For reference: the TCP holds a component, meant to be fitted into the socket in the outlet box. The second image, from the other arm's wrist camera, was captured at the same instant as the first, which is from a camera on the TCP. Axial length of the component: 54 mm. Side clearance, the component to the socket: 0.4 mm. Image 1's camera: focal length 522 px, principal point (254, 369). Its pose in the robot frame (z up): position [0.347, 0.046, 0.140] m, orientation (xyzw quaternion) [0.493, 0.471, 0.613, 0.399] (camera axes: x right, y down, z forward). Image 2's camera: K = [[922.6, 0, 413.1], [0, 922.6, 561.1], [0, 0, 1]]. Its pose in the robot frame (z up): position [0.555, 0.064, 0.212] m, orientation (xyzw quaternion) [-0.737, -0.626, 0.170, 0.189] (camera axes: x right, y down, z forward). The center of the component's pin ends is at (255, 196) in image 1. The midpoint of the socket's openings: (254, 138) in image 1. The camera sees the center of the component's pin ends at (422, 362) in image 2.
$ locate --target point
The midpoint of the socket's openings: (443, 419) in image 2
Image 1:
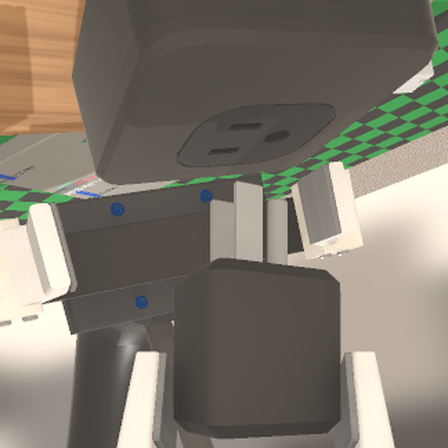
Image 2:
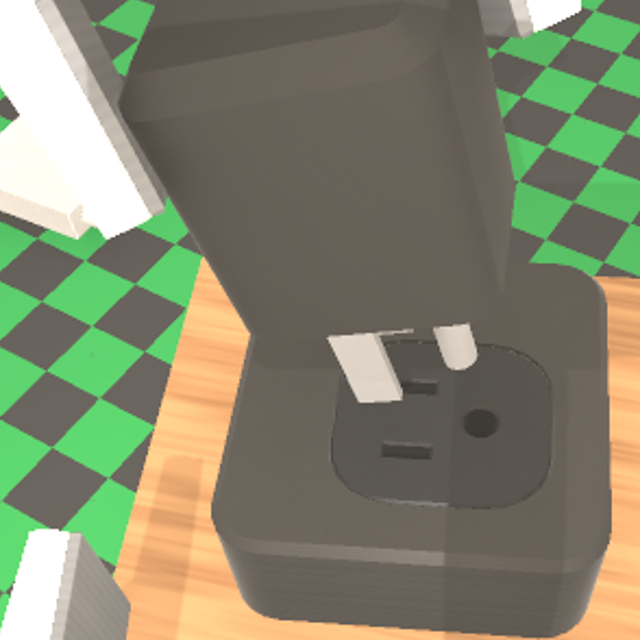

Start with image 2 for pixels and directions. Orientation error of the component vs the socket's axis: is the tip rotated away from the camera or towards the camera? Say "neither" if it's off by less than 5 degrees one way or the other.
neither
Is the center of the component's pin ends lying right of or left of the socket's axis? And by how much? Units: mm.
left, 3 mm
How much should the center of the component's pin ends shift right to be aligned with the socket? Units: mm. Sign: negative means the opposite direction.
+3
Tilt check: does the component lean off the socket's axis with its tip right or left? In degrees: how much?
right, 14 degrees
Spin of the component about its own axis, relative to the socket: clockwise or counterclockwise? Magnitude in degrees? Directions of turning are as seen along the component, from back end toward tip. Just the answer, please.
clockwise, 3 degrees
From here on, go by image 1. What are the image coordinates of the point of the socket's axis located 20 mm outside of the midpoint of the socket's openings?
(274, 223)
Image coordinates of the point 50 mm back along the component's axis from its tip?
(255, 413)
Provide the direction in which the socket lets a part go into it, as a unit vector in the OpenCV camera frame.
[-0.23, -0.97, -0.07]
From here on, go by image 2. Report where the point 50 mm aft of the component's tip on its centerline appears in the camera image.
(293, 26)
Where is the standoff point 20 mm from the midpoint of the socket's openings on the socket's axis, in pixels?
(445, 328)
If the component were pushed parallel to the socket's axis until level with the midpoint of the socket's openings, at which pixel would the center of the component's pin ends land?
(422, 419)
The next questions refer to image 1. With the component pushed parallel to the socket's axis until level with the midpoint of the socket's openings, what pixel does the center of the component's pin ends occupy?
(242, 139)
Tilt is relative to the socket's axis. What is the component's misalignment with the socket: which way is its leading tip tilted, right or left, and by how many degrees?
Right, 13 degrees
